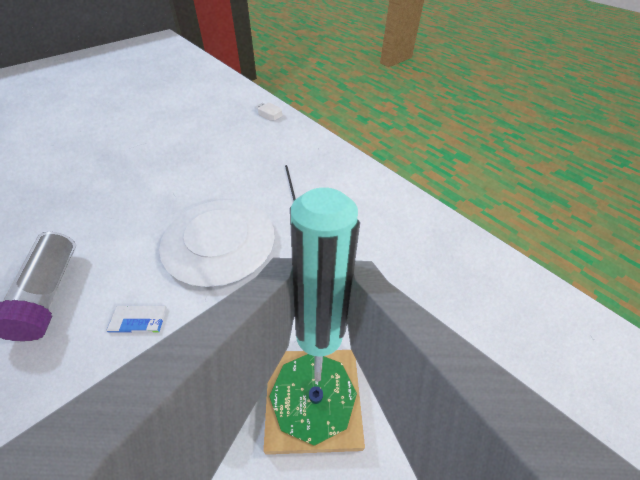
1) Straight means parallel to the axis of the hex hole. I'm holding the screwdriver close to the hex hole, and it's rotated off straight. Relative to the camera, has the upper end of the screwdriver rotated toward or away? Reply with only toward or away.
away
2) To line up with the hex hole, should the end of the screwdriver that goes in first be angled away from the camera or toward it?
away
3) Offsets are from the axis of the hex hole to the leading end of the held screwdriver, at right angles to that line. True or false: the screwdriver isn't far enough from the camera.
True
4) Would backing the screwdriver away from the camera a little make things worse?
No
